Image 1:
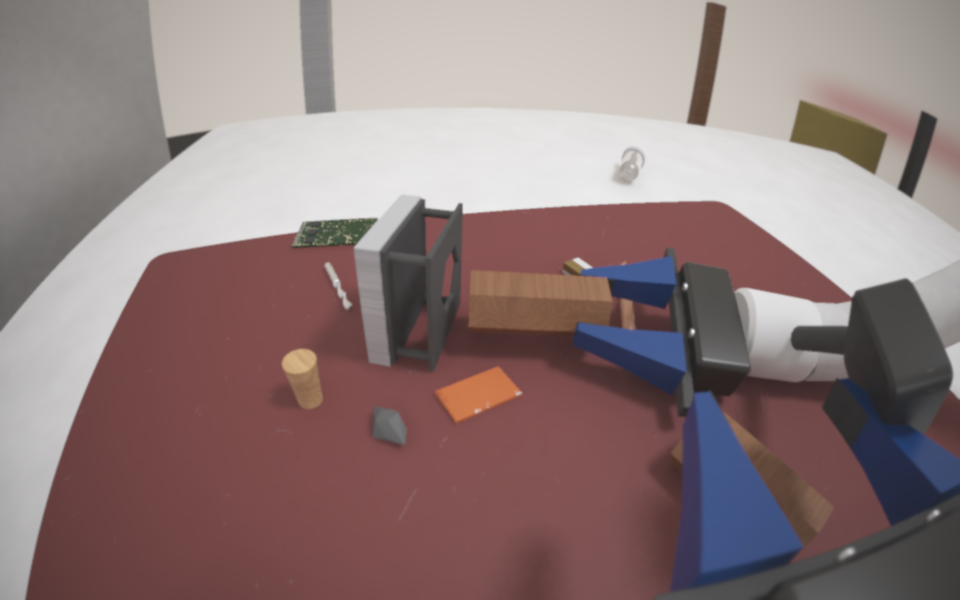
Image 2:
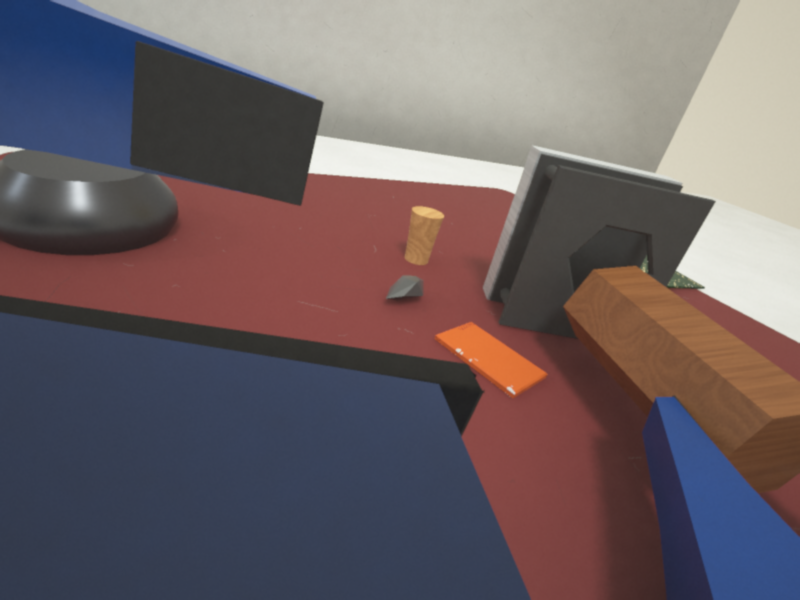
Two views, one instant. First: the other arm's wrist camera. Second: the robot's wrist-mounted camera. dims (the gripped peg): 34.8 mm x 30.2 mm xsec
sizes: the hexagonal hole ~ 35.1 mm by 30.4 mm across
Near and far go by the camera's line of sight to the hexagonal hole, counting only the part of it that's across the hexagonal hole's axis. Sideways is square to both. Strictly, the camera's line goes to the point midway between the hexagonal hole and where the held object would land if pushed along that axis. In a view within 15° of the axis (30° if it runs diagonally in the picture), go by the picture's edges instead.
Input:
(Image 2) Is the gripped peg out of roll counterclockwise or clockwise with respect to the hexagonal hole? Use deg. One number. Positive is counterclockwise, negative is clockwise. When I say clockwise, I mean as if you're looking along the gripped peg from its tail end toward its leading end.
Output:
12
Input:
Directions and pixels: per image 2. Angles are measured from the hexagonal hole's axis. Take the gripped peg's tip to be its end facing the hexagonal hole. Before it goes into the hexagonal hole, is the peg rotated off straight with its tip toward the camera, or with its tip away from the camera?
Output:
It's rotated with its tip toward the camera.
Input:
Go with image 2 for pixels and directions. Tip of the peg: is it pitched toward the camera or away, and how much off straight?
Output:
Toward, 9°
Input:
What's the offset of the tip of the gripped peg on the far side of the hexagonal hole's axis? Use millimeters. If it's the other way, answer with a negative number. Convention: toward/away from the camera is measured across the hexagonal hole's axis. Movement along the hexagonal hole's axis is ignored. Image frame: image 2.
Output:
3.1
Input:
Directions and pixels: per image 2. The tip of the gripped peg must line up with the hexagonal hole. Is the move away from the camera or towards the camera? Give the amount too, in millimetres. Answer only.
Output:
towards, 3.1 mm
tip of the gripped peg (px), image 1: (469, 301)
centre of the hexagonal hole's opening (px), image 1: (450, 279)
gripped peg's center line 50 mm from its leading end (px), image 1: (561, 306)
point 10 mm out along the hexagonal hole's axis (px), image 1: (468, 282)
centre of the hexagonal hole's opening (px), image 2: (610, 267)
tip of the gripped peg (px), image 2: (604, 302)
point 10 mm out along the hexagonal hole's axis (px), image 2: (622, 278)
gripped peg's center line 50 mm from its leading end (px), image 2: (702, 391)
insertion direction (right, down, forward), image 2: [0.00, -0.49, 0.87]
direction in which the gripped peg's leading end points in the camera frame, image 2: [-0.18, -0.52, 0.84]
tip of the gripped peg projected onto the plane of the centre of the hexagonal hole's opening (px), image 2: (593, 288)
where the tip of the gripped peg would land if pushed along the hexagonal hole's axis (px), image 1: (449, 298)
